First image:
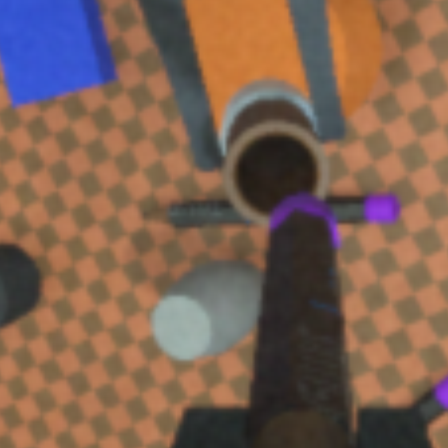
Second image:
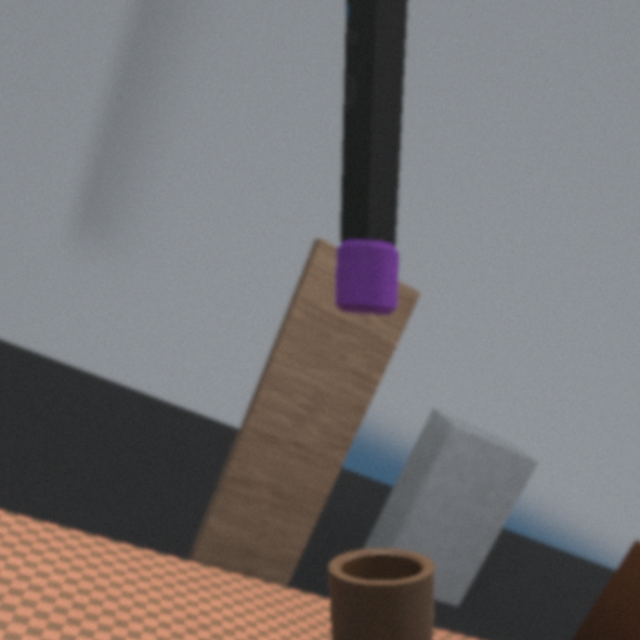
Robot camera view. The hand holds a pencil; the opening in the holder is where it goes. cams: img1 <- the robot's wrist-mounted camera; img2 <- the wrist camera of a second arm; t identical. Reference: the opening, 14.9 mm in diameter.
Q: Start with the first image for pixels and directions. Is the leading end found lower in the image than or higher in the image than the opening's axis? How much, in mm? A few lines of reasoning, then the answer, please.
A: Leading end at (303, 226), opening at (276, 174)
Gap along the axis ≈ 43.4 mm
Pushed straight in, it lands at (293, 179)
Its miss has a component of 5.3 px toward the bottom of the picture
Scale that way ≈ 5.49 px/mm
Offset = 5.3 / 5.49 = 1.0 mm
=> 1.0 mm lower
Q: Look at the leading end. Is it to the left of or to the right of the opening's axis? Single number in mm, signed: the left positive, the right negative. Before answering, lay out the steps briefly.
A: Leading end at (303, 226), opening at (276, 174)
Gap along the axis ≈ 43.4 mm
Pushed straight in, it lands at (293, 179)
Its miss has a component of 16.4 px to the right
Scale that way ≈ 5.51 px/mm
Offset = 16.4 / 5.51 = 3.0 mm
=> -3.0
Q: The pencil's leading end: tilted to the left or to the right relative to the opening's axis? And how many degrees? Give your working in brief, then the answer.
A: Leading end at (303, 226)
50 mm back along its center line: (302, 322)
If it were straight, that would be at (322, 313)
The difference has a component of 19.5 px to the left
At about 8.89 px/mm, that's 19.5 / 8.89 = 2.2 mm
Its rear end leans asin(2.2 / 50) = 3° that way, so its leading end points to the right
=> 3 degrees right
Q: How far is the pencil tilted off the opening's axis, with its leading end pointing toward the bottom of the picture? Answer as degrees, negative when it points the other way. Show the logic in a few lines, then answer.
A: Leading end at (303, 226)
50 mm back along its center line: (302, 322)
If it were straight, that would be at (322, 313)
The difference has a component of 8.4 px toward the bottom of the picture
At about 8.75 px/mm, that's 8.4 / 8.75 = 1.0 mm
Its rear end leans asin(1.0 / 50) = 1° that way, so its leading end points toward the top of the picture
=> -1
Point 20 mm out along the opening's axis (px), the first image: (279, 193)
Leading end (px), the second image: (365, 313)
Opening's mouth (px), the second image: (382, 565)
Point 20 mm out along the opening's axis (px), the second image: (382, 456)
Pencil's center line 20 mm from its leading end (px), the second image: (370, 177)
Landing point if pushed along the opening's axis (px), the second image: (367, 562)
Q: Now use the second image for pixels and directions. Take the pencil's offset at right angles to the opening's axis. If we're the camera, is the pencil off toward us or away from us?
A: away from us
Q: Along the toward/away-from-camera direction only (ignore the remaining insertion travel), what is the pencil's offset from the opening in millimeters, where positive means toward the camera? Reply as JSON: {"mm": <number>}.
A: {"mm": -1.7}
